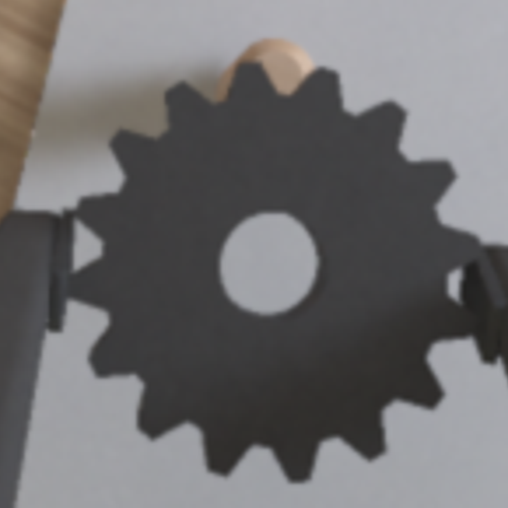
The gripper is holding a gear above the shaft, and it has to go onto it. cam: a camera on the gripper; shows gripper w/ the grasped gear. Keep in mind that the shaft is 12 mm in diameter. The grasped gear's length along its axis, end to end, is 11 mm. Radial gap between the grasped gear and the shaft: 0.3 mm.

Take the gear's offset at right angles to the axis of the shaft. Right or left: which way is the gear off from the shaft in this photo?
It's off to the left.
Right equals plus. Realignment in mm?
3.2 mm
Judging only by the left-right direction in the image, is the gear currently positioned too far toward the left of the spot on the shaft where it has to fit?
Yes
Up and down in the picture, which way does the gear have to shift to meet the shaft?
Up
